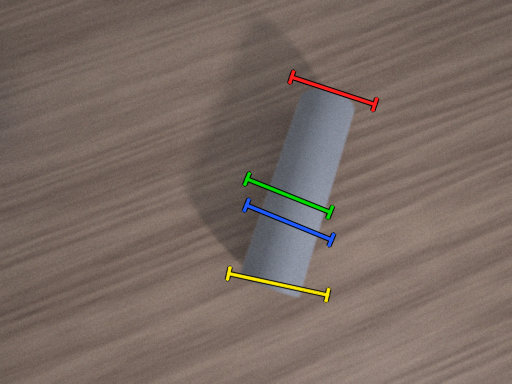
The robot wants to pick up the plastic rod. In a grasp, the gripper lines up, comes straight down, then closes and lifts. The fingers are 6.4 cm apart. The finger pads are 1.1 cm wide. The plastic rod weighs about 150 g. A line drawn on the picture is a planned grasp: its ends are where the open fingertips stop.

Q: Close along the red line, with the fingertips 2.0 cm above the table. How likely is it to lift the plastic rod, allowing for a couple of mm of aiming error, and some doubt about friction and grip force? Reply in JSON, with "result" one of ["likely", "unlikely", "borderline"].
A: {"result": "unlikely"}
